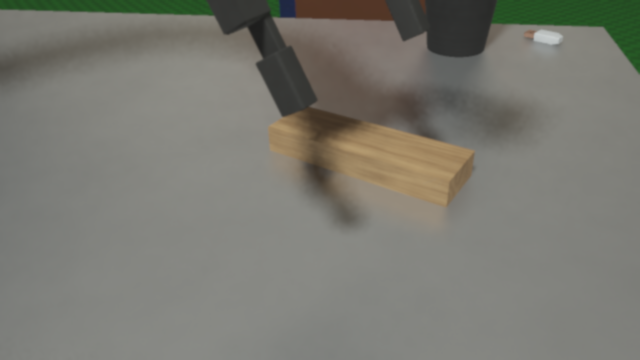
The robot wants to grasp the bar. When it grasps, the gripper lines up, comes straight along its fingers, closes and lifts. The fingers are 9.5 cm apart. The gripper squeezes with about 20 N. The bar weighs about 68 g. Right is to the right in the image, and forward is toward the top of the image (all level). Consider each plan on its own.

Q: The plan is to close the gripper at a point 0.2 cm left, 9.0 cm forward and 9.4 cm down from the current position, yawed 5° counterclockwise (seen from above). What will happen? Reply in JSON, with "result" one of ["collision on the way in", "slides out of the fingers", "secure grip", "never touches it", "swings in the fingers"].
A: {"result": "secure grip"}

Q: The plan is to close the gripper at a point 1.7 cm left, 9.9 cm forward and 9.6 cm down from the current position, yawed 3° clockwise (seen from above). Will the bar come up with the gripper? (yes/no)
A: yes

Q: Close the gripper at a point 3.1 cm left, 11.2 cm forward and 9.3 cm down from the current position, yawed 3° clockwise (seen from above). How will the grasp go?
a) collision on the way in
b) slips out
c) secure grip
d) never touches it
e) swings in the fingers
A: c

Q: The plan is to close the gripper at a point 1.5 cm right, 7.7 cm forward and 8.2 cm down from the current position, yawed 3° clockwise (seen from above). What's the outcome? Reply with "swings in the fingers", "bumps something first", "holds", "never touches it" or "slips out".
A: slips out

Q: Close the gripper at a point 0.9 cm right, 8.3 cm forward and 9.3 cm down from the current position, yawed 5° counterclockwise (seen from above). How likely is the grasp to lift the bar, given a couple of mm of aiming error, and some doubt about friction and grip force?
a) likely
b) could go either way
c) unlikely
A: a

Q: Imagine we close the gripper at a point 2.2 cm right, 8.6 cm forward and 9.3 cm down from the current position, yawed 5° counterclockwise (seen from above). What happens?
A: It's held firmly, and lifts cleanly.
